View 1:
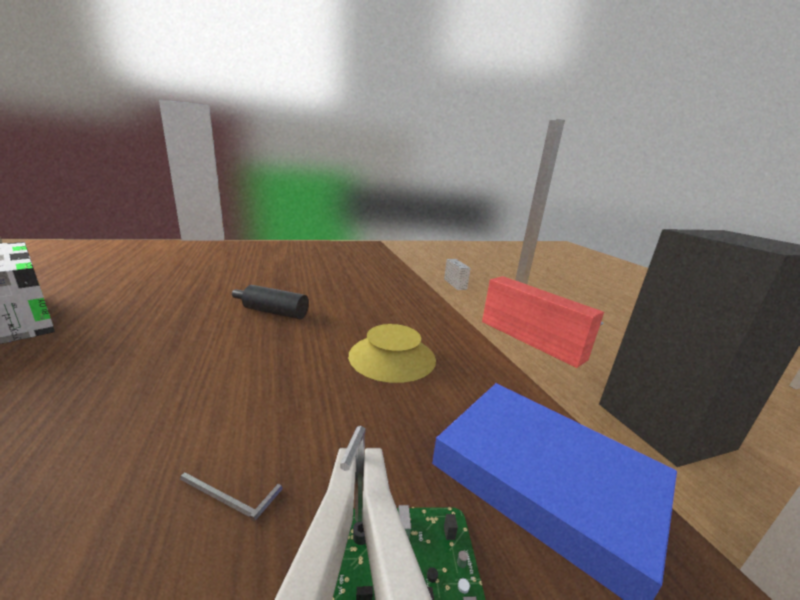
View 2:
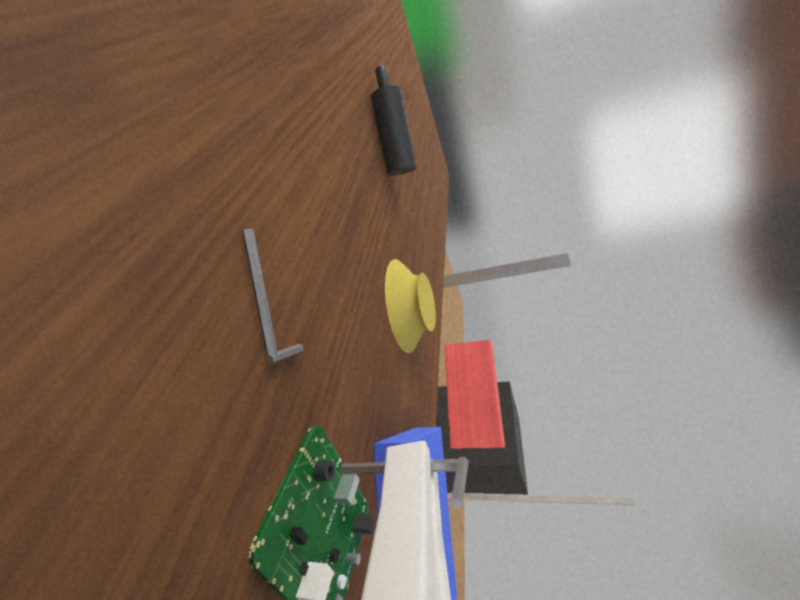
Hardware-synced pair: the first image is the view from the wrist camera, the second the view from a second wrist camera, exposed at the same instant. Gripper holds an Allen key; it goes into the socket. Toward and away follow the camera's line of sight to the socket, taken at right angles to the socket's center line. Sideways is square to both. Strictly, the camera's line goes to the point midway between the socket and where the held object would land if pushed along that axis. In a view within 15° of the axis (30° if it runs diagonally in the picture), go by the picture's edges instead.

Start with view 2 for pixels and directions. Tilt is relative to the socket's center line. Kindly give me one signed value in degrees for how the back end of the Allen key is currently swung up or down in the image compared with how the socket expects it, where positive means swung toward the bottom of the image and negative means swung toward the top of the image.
-2°
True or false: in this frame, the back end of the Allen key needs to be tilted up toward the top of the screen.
False
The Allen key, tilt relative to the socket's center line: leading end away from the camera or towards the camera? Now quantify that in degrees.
1 deg away
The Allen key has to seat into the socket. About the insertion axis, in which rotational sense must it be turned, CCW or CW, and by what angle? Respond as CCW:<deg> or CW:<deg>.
CCW:16
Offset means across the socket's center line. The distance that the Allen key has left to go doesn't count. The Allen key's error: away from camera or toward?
Toward the camera.
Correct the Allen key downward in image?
Yes
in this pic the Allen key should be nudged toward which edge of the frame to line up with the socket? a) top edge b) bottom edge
b
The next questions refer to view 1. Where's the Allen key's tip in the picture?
x=359, y=518
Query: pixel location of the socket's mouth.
x=361, y=528
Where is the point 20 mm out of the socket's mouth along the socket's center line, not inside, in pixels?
x=363, y=495
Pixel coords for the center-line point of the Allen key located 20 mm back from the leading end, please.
x=359, y=484
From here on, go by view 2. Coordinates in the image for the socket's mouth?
x=330, y=471
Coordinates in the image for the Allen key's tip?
x=342, y=469
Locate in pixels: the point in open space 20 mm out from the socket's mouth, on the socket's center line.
x=377, y=471
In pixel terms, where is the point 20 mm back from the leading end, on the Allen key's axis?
x=391, y=467
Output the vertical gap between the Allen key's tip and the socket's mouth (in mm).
6.0
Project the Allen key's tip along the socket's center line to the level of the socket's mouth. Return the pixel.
x=329, y=469
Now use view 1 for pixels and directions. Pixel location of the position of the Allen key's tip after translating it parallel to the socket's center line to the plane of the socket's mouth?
x=358, y=528
